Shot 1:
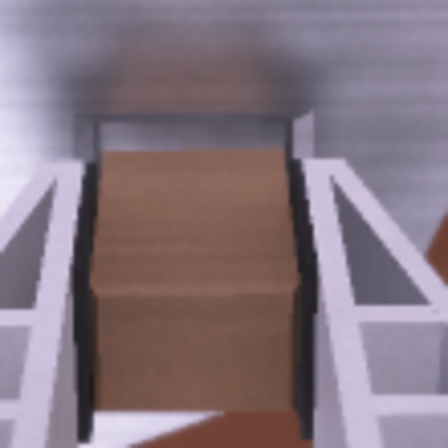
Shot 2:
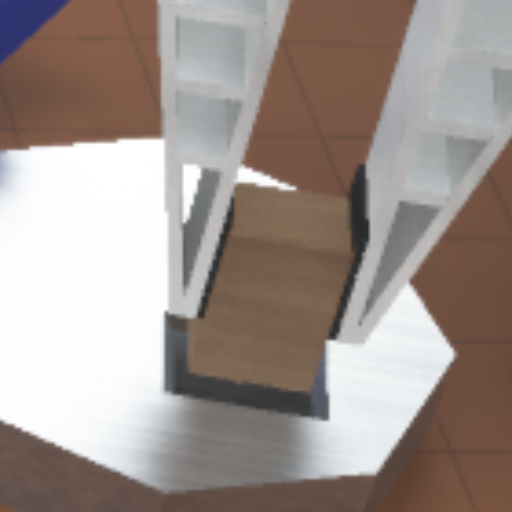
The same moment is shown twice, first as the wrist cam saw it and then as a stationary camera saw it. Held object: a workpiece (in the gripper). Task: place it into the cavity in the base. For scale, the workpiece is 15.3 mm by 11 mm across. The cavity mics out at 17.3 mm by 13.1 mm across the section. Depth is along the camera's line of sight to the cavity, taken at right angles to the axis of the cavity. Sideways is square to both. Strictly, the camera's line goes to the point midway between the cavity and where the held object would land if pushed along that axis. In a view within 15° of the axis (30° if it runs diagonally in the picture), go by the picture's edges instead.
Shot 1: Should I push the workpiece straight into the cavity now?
Yes. It's lined up and straight, so push it straight in.

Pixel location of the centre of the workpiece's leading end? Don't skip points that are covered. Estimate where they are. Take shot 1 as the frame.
(194, 204)

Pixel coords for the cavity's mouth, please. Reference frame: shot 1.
(193, 198)

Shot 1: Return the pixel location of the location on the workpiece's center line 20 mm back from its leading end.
(195, 327)

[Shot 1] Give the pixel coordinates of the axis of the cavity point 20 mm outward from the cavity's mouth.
(195, 319)

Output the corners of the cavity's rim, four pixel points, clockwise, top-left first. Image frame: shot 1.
(92, 131), (294, 128), (292, 262), (97, 264)

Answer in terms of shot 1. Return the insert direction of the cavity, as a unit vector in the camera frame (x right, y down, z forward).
[-0.01, -0.37, 0.93]

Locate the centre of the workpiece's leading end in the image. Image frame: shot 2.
(247, 358)

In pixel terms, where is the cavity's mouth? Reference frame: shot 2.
(245, 365)

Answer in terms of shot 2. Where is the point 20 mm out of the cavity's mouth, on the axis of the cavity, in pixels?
(282, 243)

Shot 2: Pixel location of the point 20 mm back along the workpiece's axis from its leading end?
(284, 236)

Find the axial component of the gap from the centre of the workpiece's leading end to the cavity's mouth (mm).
1 mm

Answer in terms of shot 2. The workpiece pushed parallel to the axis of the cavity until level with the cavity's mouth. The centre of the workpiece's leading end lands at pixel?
(245, 365)

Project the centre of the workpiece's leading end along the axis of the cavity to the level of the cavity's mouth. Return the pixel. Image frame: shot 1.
(194, 197)
